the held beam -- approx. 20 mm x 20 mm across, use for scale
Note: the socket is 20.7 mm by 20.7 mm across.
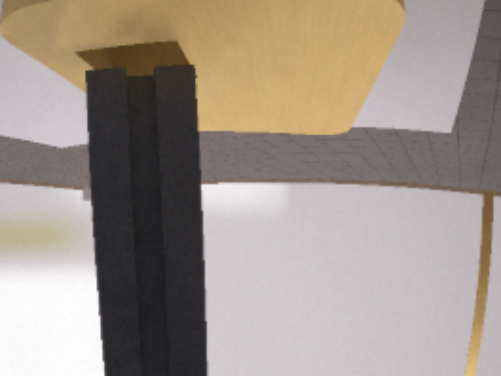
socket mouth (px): (139, 63)
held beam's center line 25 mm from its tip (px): (146, 199)
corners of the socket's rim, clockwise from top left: (73, 52), (176, 40), (197, 77), (111, 83)
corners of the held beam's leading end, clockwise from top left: (85, 70), (194, 64), (185, 93), (96, 98)
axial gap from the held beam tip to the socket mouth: 5.2 mm
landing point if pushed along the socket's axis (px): (141, 59)
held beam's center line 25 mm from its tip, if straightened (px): (136, 199)
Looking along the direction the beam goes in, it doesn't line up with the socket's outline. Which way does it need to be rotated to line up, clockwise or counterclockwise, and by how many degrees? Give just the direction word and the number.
counterclockwise 17
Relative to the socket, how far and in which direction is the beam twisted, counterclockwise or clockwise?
It's twisted 17° clockwise.
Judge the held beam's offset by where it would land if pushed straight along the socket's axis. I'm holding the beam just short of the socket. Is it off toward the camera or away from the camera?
It's off toward the camera.
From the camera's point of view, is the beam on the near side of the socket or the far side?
The near side.
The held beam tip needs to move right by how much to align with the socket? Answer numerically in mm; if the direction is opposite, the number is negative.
-0.4
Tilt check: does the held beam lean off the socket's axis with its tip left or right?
left
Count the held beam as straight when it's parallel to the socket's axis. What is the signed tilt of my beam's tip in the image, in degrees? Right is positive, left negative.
-5°
